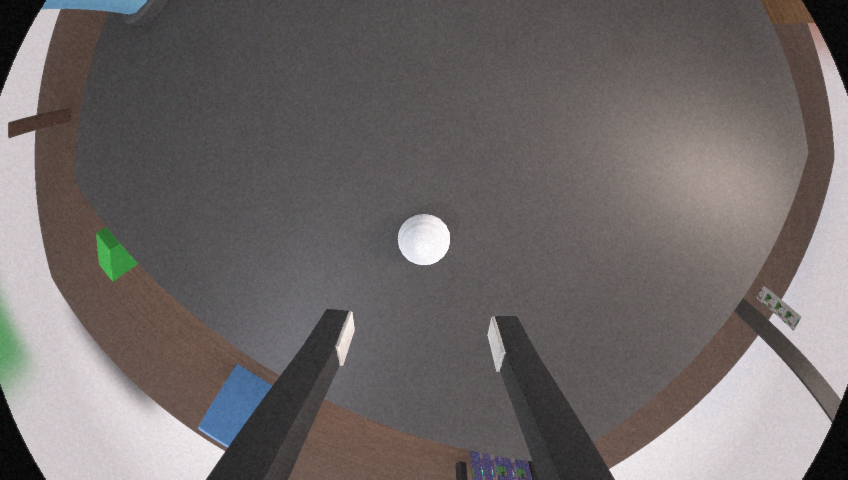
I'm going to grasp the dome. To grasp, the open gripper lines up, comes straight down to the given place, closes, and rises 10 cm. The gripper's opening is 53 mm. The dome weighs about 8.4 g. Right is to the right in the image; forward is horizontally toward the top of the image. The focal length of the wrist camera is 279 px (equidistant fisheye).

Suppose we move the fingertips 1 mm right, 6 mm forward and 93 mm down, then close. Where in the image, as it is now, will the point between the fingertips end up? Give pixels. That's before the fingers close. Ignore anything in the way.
(426, 226)

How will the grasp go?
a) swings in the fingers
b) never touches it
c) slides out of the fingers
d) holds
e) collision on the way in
c

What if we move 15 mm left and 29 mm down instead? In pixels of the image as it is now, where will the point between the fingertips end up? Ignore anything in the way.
(392, 284)

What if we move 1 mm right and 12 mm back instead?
(423, 347)

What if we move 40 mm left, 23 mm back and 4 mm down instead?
(335, 353)

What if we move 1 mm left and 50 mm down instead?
(422, 264)
